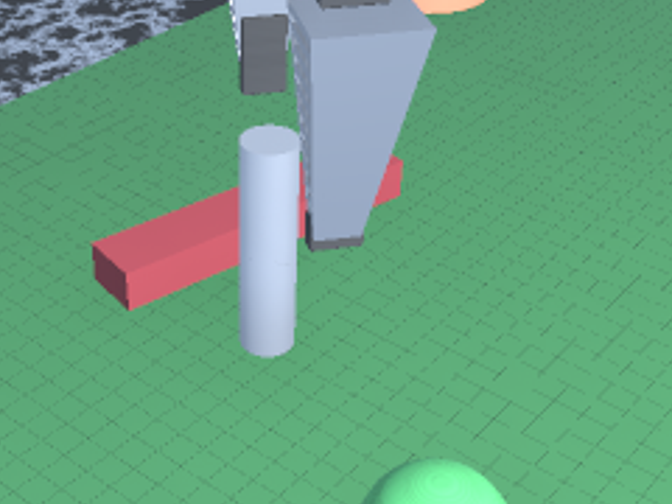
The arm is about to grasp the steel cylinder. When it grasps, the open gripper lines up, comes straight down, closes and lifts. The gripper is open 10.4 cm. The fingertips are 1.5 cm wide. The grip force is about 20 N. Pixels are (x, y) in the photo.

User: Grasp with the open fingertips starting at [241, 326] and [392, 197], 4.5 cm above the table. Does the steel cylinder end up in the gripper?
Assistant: No
